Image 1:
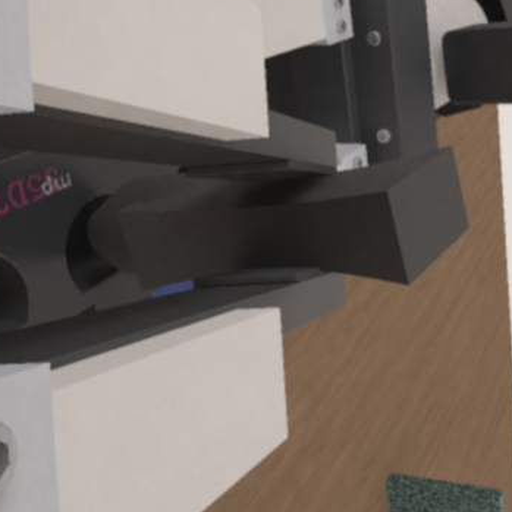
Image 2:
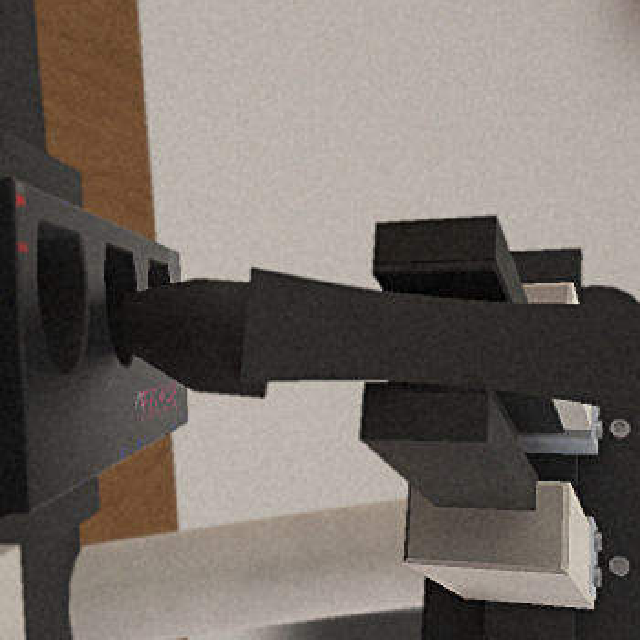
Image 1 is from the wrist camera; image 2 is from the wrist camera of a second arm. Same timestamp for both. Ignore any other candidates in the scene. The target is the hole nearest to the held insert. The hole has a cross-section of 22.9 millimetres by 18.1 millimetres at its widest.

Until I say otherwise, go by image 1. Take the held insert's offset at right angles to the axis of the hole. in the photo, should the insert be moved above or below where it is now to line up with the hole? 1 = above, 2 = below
2
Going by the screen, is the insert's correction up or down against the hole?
The correction is down on the screen.
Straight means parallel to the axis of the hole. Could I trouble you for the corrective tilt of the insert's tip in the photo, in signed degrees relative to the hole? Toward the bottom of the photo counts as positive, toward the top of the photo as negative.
-6°
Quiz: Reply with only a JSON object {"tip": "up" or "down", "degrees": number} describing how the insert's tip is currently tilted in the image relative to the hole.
{"tip": "down", "degrees": 6}
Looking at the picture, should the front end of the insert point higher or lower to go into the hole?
higher
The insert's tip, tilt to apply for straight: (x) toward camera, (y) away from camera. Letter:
x
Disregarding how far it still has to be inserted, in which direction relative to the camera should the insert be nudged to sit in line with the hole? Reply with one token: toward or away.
away
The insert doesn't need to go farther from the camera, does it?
Yes, it does.
